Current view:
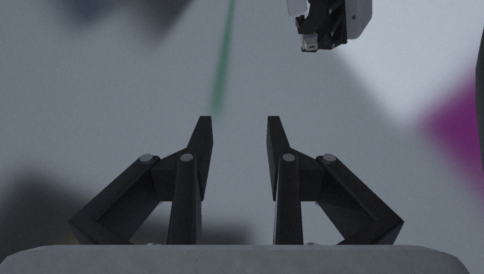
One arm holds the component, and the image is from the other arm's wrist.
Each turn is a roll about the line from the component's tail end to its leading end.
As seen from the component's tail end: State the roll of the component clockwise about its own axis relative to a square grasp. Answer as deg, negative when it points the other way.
-10
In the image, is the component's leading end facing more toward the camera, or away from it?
toward
